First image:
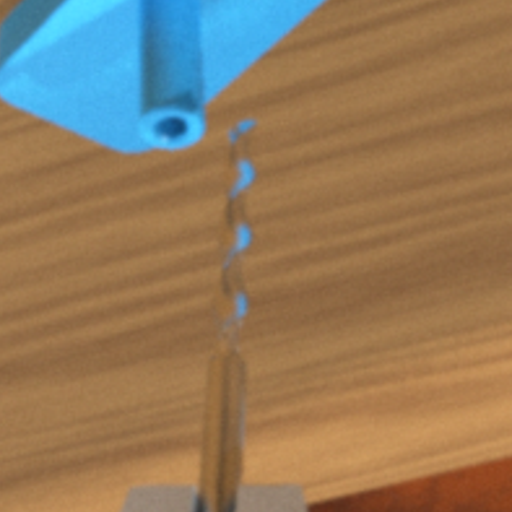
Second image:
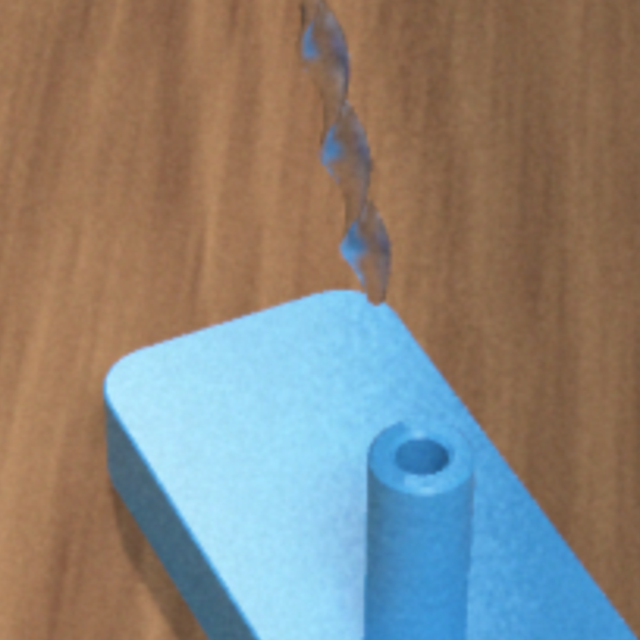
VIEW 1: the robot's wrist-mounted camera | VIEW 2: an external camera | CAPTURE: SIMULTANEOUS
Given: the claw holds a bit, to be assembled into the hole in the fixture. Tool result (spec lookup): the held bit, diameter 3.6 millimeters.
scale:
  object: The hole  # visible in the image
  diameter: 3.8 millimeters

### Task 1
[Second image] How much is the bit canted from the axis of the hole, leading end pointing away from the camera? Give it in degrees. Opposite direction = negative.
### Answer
1

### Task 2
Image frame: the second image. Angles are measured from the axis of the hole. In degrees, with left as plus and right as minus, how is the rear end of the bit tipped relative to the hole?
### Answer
+10°

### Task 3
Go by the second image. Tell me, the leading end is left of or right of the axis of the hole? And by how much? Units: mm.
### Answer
3.7 mm left

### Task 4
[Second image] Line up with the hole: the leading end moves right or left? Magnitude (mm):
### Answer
3.7 mm right

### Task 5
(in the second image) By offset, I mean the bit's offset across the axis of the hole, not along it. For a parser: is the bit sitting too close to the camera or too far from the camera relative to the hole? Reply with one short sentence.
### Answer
It is too far from the camera.

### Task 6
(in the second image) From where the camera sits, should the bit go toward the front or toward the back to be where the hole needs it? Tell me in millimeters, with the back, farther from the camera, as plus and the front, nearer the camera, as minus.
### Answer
-10.1 mm

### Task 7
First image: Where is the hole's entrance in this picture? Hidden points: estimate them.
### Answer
[172, 129]

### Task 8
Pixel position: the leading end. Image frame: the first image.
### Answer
[243, 128]

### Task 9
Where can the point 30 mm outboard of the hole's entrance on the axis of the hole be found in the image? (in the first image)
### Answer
[177, 359]

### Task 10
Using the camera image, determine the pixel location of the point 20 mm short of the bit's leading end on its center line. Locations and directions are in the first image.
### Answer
[234, 264]

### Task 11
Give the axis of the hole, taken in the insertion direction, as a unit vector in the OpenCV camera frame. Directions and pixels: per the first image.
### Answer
[-0.08, -0.75, 0.66]

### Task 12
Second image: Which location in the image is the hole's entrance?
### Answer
[421, 452]

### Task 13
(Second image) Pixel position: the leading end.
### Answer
[374, 289]

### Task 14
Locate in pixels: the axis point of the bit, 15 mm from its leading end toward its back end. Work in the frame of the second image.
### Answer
[339, 132]

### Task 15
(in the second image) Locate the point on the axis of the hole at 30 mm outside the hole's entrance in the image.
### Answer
[435, 123]

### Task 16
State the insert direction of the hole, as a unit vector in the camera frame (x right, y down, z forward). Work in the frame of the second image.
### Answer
[0.05, 0.71, 0.70]

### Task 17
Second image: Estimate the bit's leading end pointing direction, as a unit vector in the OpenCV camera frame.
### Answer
[0.22, 0.69, 0.69]

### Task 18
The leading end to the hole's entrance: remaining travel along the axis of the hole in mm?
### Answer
6.4 mm

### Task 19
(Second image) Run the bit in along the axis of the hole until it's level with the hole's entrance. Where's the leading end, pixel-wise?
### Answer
[373, 354]

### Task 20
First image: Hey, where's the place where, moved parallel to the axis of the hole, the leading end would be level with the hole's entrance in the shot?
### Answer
[240, 84]

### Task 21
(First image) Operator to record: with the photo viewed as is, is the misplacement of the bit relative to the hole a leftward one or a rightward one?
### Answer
Rightward
